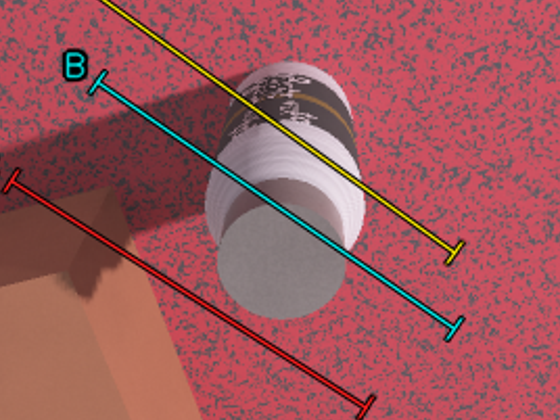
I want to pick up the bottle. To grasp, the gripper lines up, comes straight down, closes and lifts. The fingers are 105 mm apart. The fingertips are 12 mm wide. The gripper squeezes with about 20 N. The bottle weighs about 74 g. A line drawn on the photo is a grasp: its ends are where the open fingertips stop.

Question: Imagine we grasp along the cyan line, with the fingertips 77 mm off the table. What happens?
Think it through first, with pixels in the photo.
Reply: Open fingertips: (97, 82) and (454, 328)
Way in: clear.
The fingers overlap it by 22 mm from their tips.
Width at the pads: 31 mm
Once gripped, the pads press on it about 25° from head-on.
Weight: about 74 g
Center of mass: (286, 173), 2 mm horizontally from the middle of where it's gripped
The pads can hold that.
Answer: It's held firmly, and lifts cleanly.
